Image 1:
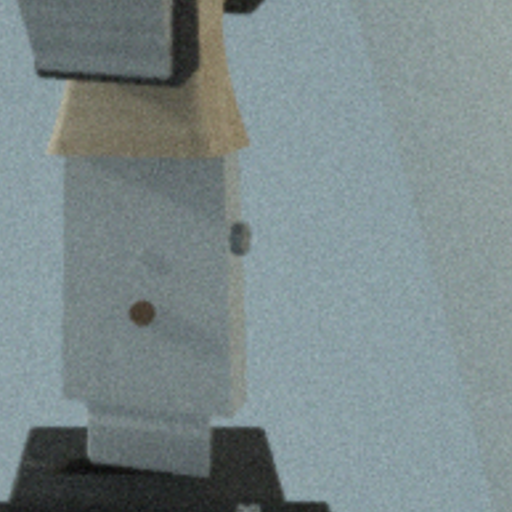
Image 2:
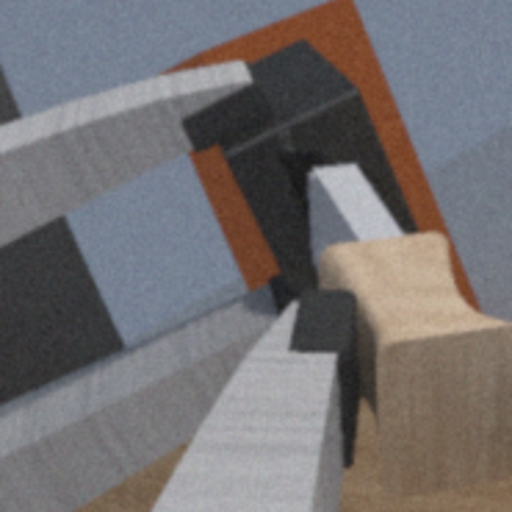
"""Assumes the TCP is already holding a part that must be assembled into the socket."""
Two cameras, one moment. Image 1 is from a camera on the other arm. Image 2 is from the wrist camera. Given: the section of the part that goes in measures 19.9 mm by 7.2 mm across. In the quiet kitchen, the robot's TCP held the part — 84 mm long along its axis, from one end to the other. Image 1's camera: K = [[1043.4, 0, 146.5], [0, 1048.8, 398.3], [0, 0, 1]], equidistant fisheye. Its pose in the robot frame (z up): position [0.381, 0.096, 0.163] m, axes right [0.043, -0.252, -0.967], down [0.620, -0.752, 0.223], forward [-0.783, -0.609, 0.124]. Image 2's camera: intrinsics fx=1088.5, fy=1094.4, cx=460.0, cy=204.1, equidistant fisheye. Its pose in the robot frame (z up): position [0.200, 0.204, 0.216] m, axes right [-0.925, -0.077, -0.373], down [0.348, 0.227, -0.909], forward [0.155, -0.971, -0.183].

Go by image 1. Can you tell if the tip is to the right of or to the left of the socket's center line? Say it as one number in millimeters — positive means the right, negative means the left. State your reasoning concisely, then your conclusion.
Tip at [155, 461], socket at [120, 462]
Gap along the axis ≈ 0.3 mm
Pushed straight in, it lands at [155, 462]
Its miss has a component of 35.1 px to the right
Scale that way ≈ 6.47 px/mm
Offset = 35.1 / 6.47 = 5.4 mm
=> 5.4
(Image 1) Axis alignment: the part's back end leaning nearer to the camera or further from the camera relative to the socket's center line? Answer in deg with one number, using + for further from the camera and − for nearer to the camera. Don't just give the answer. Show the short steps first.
If it were straight, the part would be seen about 68° from end-on
It's seen about 67° from end-on
Its back end leans 68 - 67 = 1° nearer to the camera, so its tip points further from the camera
=> -1
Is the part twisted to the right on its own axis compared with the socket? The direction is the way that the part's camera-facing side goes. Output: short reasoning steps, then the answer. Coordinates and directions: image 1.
Across its tip, its midline runs from [99, 453] to [212, 468]
Matched to the socket, that would run from [95, 461] to [215, 460]
So it's rolled about 21° to the left
=> no
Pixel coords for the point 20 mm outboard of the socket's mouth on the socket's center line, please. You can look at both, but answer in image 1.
[118, 337]
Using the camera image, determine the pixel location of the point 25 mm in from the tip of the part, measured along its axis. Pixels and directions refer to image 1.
[153, 302]
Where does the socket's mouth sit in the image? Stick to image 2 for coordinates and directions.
[316, 192]
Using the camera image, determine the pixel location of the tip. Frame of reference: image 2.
[326, 215]
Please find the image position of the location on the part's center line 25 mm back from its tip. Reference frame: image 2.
[354, 259]
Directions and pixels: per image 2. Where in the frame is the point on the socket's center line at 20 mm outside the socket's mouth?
[339, 225]
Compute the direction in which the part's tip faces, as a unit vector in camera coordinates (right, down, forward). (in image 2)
[-0.32, -0.31, 0.90]
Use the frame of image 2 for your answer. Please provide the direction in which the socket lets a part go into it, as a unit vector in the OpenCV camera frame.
[-0.33, -0.32, 0.89]
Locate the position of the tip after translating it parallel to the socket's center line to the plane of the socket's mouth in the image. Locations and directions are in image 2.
[326, 215]
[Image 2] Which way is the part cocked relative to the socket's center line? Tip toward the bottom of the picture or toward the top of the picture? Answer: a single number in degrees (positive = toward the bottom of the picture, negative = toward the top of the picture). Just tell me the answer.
1
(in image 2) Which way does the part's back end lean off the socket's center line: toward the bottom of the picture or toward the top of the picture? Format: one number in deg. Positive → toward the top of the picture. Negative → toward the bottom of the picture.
1
